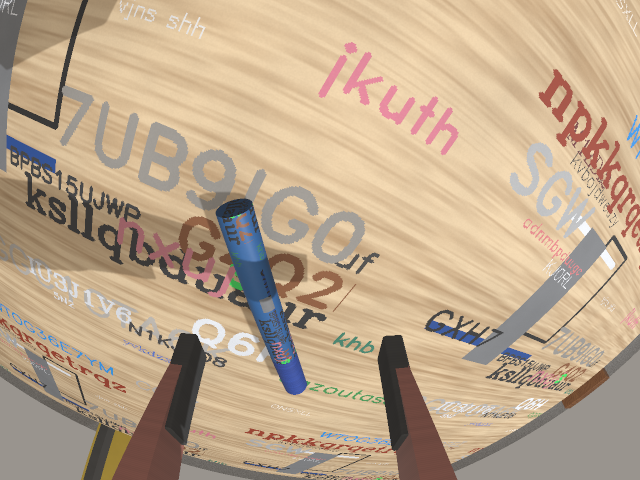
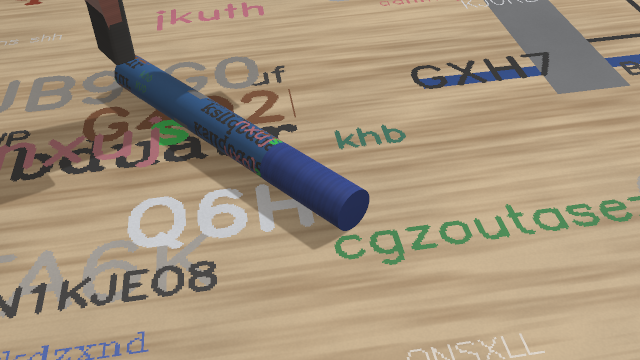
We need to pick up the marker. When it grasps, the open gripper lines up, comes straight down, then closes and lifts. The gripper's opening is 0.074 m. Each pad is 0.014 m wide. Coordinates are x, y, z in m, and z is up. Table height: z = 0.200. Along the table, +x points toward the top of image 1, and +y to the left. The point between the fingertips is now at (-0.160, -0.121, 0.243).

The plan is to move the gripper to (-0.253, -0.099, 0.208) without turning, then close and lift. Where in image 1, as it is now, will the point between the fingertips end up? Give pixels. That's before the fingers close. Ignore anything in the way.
(270, 384)

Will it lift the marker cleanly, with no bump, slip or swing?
Yes.

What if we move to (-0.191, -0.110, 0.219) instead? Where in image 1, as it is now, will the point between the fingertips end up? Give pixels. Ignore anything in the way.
(275, 346)
